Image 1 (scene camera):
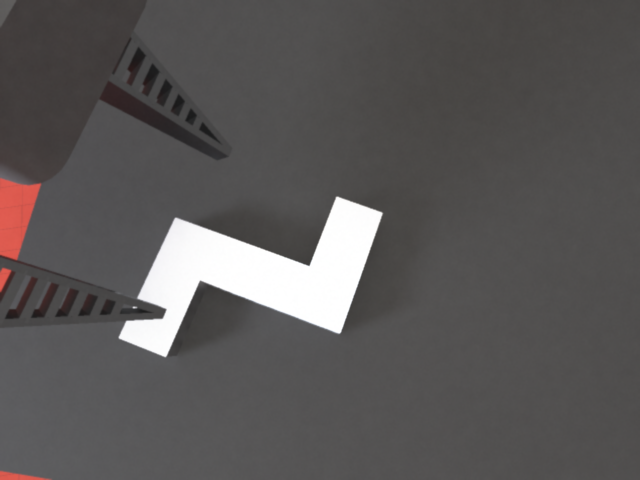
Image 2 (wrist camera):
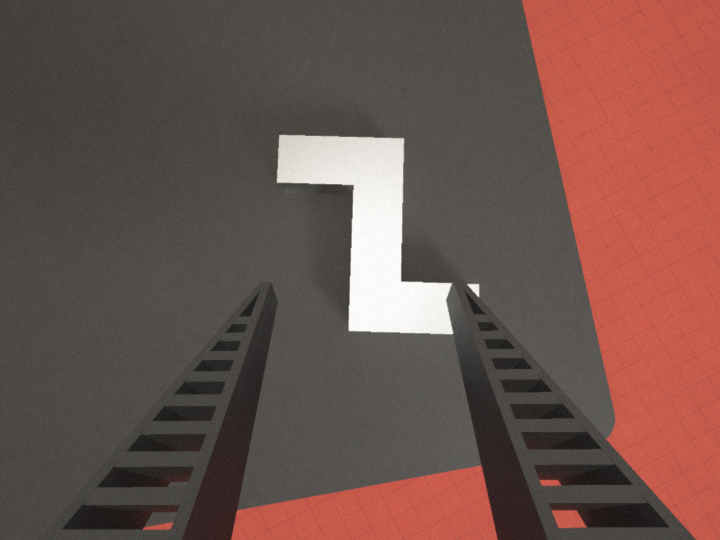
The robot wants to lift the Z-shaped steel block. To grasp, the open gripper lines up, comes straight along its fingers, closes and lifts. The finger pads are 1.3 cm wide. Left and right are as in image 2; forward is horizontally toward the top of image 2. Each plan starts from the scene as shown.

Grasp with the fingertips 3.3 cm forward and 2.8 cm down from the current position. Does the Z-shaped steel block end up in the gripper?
Yes.

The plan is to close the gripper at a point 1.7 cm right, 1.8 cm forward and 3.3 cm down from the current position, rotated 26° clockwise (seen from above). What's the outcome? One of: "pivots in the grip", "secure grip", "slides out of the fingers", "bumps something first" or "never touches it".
bumps something first

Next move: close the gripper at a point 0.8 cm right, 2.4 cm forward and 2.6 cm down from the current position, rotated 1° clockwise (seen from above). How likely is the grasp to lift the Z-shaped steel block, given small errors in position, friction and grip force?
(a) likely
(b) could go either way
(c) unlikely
a

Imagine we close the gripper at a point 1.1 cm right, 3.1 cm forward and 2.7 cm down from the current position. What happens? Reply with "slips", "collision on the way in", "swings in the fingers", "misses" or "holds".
holds

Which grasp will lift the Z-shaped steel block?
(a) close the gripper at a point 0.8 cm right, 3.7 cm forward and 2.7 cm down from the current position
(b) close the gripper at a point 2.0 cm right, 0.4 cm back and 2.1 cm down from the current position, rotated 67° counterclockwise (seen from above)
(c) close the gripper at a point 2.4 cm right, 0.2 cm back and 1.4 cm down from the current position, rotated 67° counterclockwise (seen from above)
(a)

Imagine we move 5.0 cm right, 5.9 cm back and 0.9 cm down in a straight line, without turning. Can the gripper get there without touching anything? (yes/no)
yes
